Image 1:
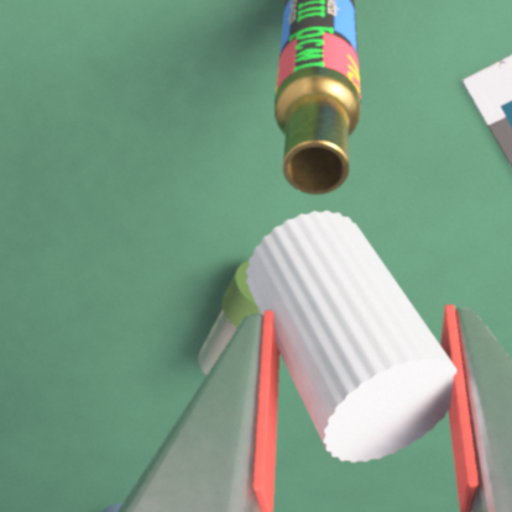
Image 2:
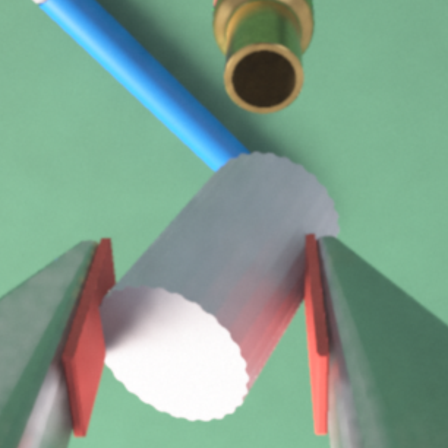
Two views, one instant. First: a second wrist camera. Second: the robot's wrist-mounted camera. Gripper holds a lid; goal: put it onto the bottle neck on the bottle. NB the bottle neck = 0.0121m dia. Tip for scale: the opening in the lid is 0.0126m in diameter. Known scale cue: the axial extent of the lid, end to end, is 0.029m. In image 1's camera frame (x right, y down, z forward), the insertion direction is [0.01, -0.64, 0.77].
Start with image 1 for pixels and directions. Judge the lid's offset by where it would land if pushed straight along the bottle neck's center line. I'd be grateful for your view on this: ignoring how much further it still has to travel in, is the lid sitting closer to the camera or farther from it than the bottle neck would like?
closer

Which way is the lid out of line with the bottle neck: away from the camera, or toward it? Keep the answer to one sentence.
It is out of line toward the camera.

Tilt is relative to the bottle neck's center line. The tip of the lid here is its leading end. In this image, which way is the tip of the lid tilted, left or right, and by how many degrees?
Left, 23 degrees

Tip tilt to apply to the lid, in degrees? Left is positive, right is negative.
-23°

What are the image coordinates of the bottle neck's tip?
(316, 169)

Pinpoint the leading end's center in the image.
(305, 261)

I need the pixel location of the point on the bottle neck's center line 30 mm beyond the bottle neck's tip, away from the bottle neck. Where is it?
(313, 286)

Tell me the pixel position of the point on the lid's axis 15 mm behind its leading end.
(347, 332)

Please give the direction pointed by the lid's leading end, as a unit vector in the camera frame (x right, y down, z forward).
[-0.39, -0.60, 0.70]

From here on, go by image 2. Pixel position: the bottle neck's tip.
(263, 79)

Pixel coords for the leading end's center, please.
(272, 214)

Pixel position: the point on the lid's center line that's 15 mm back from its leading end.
(223, 281)

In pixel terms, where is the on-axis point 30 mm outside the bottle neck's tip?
(265, 190)

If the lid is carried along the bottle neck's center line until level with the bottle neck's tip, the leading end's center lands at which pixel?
(270, 105)

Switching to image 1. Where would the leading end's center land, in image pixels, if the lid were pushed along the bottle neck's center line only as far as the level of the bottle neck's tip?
(309, 149)

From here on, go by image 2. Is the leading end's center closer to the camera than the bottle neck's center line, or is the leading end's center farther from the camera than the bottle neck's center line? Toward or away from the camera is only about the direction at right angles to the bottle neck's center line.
farther

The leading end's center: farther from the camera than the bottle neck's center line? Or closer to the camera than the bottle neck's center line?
farther

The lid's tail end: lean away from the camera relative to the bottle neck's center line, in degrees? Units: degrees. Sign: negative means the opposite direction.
-2

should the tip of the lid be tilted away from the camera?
no

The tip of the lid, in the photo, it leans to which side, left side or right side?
right
